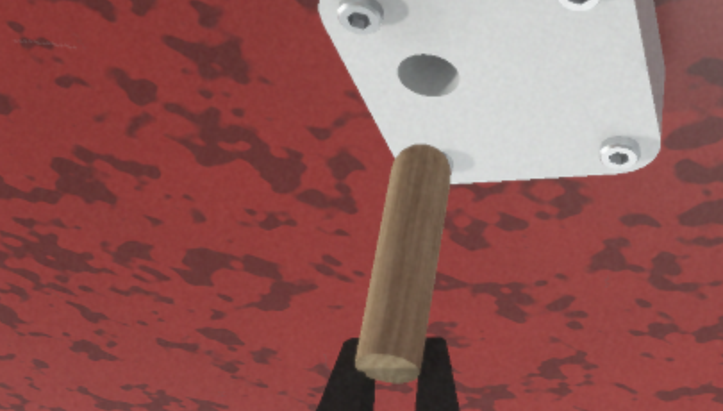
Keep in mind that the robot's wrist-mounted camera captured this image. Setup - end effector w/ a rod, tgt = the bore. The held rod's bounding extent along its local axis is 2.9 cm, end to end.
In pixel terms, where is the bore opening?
[428, 75]
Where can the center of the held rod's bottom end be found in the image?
[425, 150]
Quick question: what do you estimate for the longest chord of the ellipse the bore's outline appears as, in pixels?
63 px
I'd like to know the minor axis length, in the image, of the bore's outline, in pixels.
41 px
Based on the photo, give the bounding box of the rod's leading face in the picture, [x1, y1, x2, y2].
[412, 141, 438, 158]
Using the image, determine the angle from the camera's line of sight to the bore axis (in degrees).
50.6 degrees
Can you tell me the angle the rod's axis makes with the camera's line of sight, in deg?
54.2 degrees
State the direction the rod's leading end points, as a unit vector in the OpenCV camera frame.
[0.14, -0.90, 0.41]
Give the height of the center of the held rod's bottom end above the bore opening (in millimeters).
12.0 mm
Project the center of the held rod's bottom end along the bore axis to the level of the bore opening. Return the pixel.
[439, 71]
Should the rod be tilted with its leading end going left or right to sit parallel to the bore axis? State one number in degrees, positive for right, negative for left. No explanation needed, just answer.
0.0
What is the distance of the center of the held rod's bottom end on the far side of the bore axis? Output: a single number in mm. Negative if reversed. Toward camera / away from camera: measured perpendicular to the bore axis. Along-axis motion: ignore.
-1.1
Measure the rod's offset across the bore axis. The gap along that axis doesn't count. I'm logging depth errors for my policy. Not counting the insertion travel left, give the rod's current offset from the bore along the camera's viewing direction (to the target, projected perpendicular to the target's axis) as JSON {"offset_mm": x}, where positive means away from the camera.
{"offset_mm": -1.1}
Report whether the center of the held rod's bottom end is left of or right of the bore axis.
right
